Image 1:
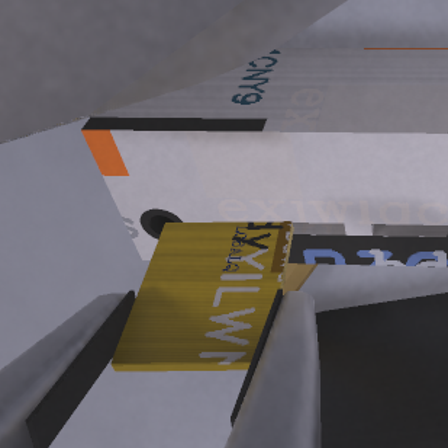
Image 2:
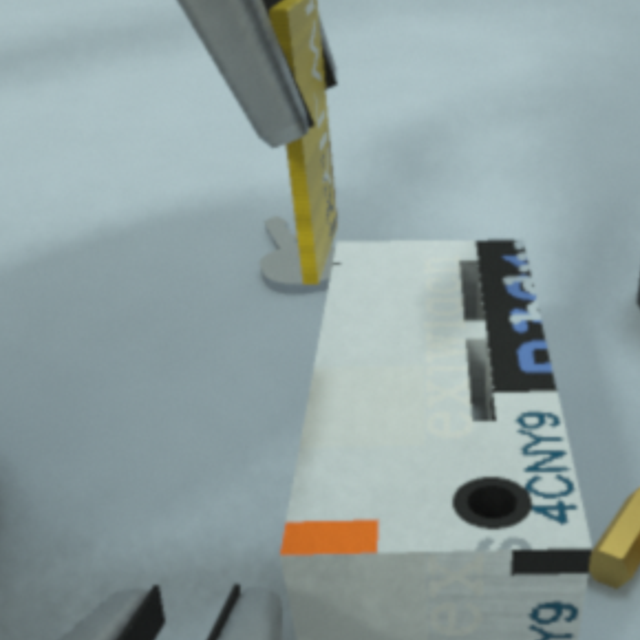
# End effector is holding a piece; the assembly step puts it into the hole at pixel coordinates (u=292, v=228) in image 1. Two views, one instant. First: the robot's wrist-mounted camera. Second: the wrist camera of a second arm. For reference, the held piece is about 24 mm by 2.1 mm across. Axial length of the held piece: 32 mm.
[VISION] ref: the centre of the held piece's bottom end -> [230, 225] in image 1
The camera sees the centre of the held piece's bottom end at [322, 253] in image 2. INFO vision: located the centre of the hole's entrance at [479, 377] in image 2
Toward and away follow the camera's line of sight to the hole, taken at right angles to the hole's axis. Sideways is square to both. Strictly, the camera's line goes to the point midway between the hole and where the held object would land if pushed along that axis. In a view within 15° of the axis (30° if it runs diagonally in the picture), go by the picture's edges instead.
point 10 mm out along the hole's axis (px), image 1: [284, 258]
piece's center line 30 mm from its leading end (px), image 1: [193, 356]
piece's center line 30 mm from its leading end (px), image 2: [296, 15]
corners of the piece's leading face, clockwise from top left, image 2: [325, 225], [338, 225], [318, 285], [303, 285]
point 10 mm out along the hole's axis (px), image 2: [481, 324]
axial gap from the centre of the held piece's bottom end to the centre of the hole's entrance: 23.9 mm
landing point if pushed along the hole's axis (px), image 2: [337, 391]
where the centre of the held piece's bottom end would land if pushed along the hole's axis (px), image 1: [259, 149]

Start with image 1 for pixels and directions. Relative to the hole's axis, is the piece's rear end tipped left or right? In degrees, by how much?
right, 4°

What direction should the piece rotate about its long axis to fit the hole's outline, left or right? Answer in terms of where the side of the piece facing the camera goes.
left

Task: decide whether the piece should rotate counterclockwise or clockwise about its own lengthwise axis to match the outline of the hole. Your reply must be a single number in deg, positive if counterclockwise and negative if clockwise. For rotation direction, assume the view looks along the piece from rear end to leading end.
+2

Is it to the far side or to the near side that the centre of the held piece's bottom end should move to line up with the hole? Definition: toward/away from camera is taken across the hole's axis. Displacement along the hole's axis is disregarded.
far side

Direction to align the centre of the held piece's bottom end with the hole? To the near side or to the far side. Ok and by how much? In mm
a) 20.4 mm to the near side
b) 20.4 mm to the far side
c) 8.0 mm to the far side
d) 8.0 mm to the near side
b

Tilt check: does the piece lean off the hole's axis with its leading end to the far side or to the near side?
far side

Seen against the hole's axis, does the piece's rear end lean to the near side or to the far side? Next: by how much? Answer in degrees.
near side, 2°

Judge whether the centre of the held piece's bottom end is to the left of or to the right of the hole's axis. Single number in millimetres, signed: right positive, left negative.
-12.6

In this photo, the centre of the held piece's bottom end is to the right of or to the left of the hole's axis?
left

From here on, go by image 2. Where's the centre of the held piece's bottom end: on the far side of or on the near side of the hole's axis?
near side

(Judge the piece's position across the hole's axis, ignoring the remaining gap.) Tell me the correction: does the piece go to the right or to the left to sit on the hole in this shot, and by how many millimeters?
To the right, 23.8 millimeters
